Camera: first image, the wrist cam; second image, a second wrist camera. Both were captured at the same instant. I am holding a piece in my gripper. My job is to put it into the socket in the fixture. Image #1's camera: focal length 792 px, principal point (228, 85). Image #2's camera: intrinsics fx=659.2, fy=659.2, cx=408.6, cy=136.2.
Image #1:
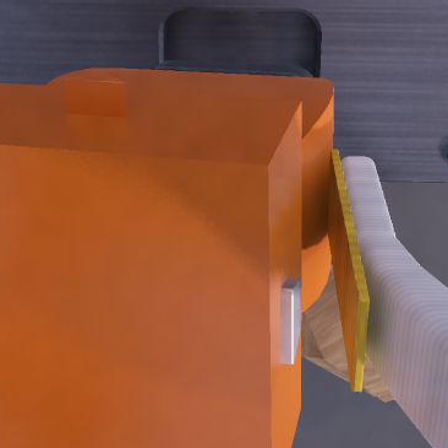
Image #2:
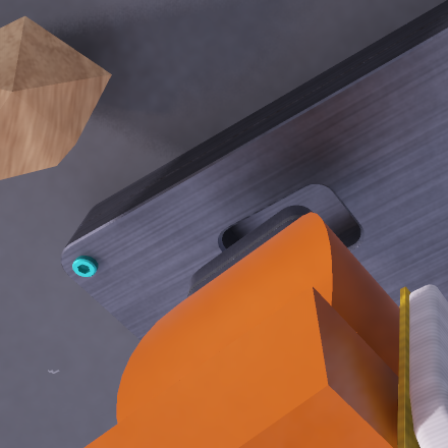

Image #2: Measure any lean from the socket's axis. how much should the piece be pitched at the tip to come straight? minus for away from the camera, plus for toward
+9°
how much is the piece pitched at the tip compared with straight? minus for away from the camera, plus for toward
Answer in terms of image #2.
-9°
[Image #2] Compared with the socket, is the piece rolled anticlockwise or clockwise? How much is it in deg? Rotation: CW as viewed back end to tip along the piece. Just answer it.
2 degrees anticlockwise
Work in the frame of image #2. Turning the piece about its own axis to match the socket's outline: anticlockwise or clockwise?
Clockwise
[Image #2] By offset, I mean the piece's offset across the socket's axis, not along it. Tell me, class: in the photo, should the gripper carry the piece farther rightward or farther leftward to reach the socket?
It should carry it farther rightward.
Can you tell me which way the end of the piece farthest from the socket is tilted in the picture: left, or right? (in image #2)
Right
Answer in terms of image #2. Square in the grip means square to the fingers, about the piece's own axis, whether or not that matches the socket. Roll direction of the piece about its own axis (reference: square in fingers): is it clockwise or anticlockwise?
Anticlockwise
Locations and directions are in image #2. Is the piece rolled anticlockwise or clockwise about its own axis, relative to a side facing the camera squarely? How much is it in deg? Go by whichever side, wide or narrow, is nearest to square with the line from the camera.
35 degrees anticlockwise
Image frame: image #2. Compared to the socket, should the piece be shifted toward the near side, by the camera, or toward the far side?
Toward the far side, 3.4 mm.
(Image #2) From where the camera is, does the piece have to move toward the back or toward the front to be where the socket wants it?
back
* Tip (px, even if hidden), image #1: (235, 111)
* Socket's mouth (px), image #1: (239, 59)
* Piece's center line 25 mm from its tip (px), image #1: (188, 176)
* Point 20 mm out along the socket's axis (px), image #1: (237, 97)
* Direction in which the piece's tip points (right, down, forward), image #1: [0.25, -0.30, 0.92]
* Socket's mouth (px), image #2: (291, 238)
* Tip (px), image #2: (269, 266)
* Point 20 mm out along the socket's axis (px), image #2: (277, 307)
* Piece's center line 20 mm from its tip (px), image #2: (273, 336)
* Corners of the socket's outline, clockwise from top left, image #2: (213, 238), (321, 179), (368, 239), (263, 292)
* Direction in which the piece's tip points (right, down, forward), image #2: [-0.22, -0.36, 0.90]
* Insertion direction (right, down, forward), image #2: [-0.04, -0.48, 0.88]
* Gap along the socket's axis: 13.6 mm
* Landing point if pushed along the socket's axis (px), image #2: (279, 222)
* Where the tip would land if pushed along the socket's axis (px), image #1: (237, 84)
